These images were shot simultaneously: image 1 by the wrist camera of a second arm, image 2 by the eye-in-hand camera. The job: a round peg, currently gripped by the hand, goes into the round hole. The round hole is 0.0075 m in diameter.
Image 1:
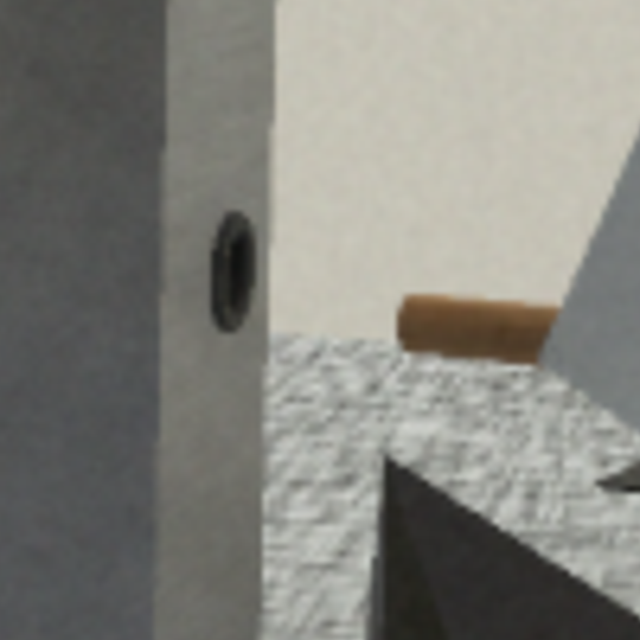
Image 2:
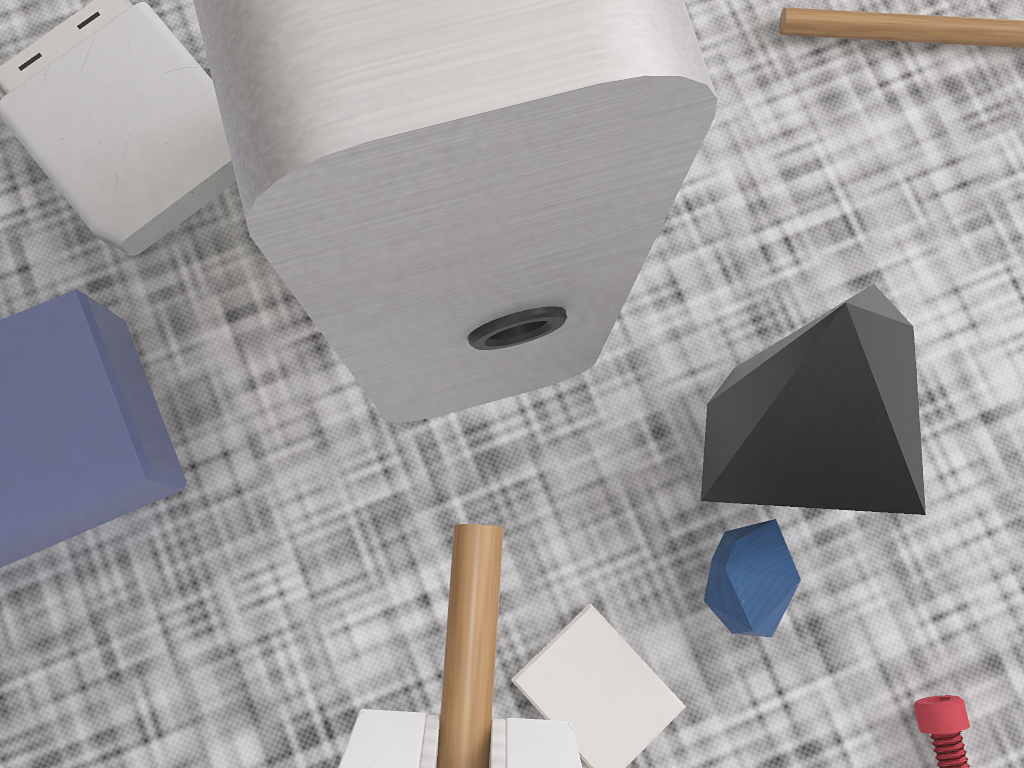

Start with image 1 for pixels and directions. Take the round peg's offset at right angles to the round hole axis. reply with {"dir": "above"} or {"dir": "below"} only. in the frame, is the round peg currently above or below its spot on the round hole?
{"dir": "below"}
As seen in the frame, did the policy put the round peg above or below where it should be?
Below
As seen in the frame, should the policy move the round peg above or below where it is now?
Above
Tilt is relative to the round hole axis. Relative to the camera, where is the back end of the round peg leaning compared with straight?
Toward the camera
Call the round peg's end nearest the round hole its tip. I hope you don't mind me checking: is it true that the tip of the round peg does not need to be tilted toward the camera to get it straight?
No
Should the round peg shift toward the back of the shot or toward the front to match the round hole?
Toward the back
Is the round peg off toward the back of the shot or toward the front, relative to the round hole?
Toward the front
